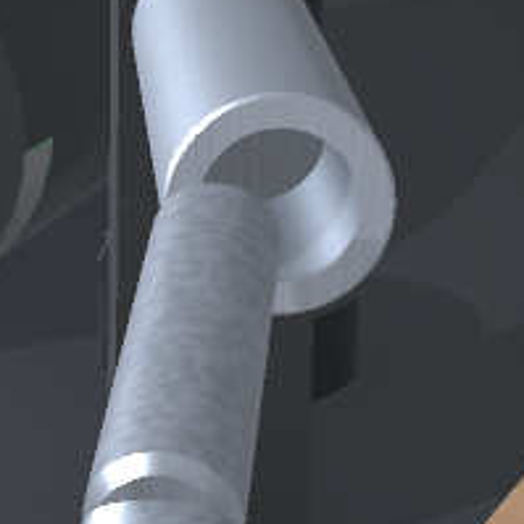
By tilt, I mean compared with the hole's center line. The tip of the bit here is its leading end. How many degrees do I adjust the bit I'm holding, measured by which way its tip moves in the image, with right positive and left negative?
-12°
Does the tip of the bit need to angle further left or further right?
Further left
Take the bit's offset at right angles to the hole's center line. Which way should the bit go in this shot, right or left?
It should go right.
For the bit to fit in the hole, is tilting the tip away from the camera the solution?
Yes
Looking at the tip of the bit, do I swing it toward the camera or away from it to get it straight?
Away
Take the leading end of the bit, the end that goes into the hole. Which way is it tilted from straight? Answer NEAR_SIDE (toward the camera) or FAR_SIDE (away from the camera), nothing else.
NEAR_SIDE
